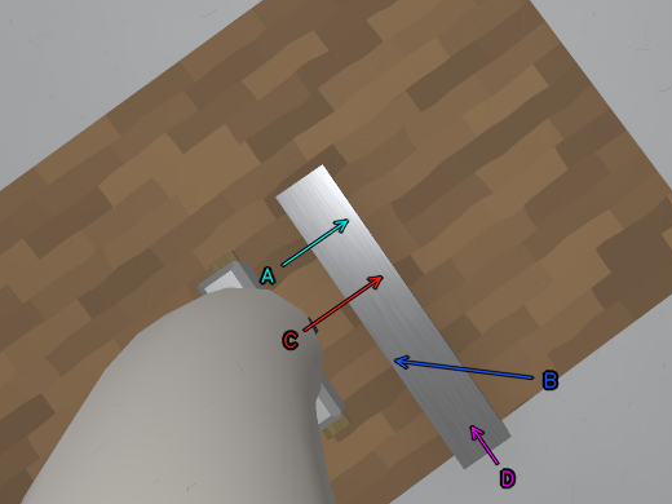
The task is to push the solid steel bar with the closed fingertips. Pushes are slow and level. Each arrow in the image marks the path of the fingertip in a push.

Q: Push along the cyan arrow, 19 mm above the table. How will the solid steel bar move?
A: It slides, and turns clockwise by about 15° (seen from above).
